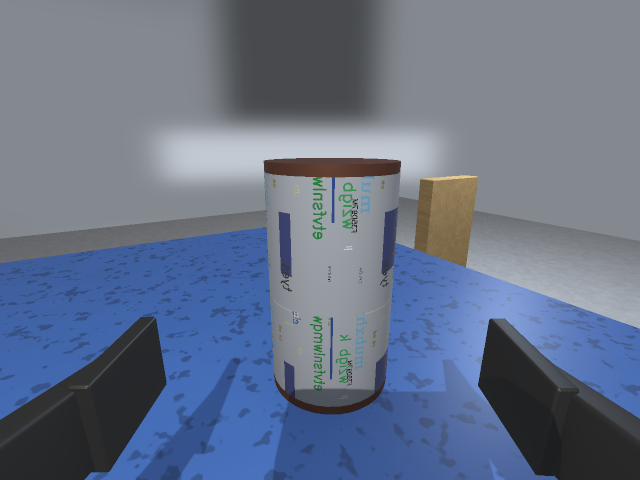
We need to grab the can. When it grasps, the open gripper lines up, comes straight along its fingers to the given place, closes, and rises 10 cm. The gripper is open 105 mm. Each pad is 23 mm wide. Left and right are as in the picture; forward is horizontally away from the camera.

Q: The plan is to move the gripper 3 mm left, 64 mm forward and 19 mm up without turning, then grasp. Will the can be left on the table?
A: No.
